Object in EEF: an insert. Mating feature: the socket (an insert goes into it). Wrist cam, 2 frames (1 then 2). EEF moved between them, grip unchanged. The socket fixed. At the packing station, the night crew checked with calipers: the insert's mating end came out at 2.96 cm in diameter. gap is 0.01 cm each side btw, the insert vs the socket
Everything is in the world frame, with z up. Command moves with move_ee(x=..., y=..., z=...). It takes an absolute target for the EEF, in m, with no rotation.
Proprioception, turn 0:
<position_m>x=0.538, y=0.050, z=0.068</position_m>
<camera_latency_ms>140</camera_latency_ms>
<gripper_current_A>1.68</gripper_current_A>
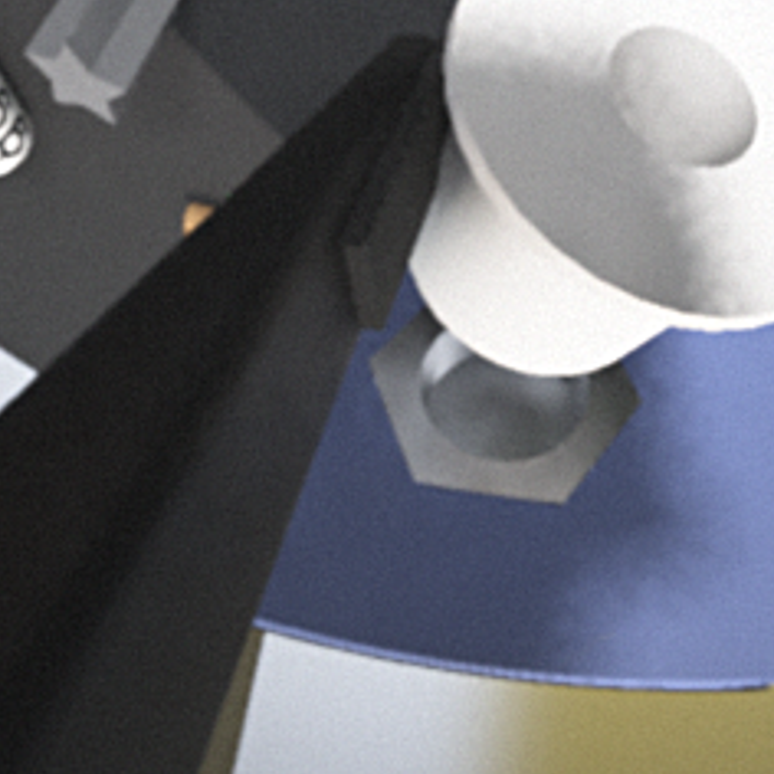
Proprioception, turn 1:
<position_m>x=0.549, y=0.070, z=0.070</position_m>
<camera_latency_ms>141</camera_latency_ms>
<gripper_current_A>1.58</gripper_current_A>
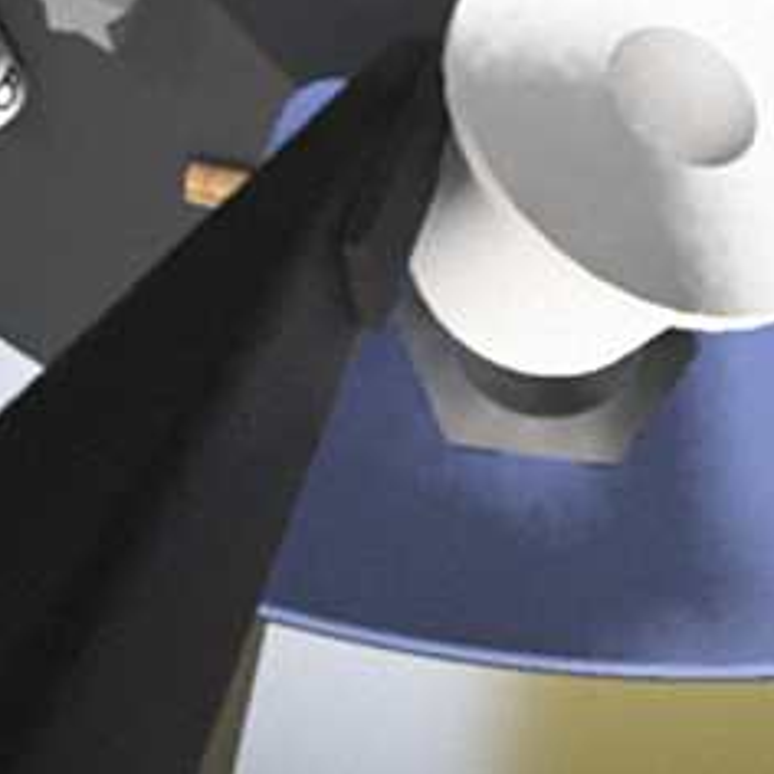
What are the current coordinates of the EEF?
x=0.549, y=0.070, z=0.070
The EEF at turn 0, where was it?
x=0.538, y=0.050, z=0.068
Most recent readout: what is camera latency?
141 ms
